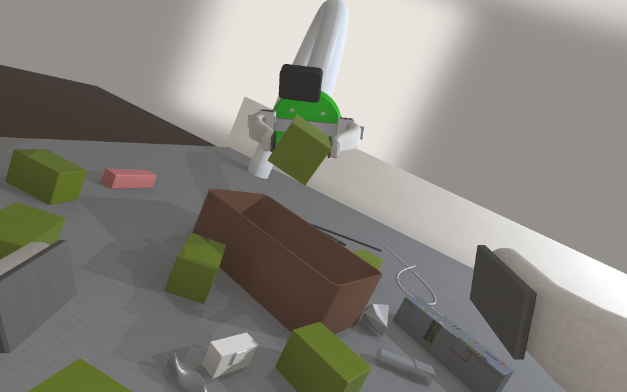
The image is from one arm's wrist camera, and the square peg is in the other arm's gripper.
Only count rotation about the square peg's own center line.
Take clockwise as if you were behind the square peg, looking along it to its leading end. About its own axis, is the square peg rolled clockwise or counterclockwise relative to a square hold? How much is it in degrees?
29 degrees counterclockwise

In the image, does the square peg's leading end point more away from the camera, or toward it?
toward
